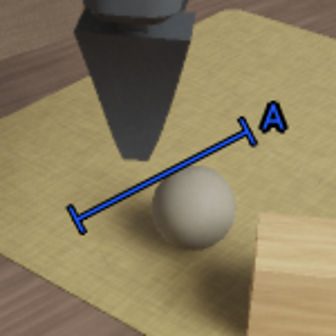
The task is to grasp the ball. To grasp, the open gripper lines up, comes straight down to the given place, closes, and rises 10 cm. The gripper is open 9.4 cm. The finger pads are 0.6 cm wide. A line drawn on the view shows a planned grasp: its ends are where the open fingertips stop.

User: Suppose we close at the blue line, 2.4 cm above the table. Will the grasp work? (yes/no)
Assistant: no
